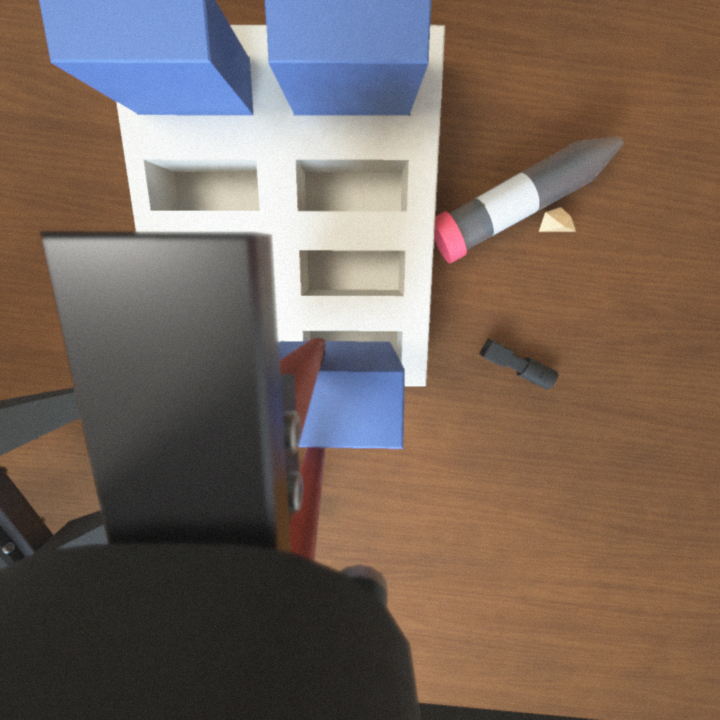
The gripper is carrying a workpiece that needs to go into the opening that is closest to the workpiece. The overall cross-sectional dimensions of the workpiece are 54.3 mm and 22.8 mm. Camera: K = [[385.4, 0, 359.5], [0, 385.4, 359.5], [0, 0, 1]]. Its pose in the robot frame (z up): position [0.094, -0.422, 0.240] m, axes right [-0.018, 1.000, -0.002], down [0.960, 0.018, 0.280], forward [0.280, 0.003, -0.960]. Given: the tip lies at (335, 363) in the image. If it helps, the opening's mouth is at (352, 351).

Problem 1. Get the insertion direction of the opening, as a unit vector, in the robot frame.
[0.00, 0.00, -1.00]
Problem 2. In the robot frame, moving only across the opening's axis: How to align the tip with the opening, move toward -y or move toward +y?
+y
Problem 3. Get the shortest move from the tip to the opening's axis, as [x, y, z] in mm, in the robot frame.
[-0.8, 8.2, 0.0]
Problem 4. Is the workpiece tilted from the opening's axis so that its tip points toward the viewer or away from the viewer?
away
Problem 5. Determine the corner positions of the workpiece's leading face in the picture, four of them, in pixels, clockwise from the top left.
(282, 341), (388, 342), (387, 385), (283, 384)
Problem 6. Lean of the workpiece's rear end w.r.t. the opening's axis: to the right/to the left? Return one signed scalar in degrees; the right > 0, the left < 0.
-3
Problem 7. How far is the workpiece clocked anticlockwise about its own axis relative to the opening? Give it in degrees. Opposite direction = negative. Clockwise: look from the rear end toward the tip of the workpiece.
0
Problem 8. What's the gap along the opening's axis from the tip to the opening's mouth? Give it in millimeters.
21.1 mm
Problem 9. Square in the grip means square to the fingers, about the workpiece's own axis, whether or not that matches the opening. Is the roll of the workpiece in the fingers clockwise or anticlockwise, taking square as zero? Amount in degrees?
0 deg
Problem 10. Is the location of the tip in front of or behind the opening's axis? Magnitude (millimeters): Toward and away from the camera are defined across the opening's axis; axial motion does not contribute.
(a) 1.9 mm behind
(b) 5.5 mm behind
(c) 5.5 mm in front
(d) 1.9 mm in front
a
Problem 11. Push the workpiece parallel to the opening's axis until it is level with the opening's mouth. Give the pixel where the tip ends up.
(337, 352)
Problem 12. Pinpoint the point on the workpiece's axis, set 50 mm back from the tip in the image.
(323, 383)
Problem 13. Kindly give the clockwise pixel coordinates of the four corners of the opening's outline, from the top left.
(302, 330), (402, 330), (401, 371), (303, 371)
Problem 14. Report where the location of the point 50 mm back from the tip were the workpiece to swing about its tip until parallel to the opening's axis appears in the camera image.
(327, 401)
